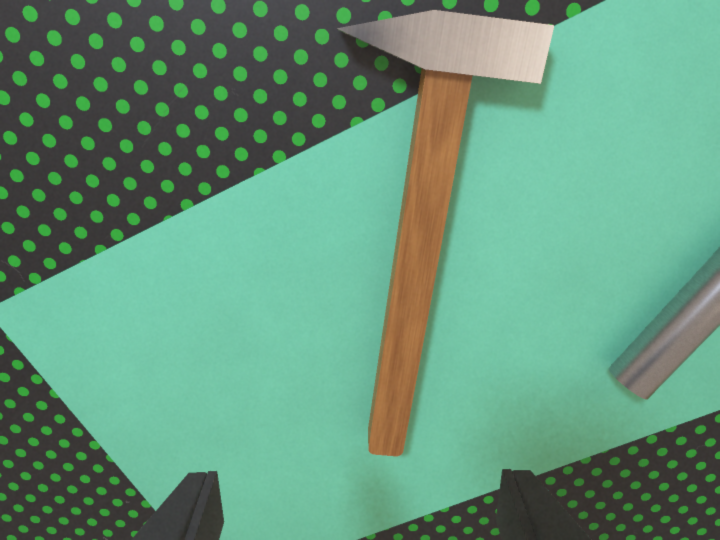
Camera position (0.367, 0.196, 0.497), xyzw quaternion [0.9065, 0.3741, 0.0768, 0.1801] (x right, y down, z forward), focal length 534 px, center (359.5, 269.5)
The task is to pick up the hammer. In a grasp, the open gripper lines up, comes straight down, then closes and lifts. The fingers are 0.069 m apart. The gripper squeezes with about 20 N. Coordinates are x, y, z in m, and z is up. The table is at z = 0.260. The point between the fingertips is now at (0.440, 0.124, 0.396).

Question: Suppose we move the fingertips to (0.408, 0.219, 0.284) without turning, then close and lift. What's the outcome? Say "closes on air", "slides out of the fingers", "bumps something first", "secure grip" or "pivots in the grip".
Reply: closes on air

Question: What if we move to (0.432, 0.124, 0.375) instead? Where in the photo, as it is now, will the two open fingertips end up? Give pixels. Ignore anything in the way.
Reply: (215, 423) and (461, 421)

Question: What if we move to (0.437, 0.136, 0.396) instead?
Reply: (243, 463) and (529, 461)
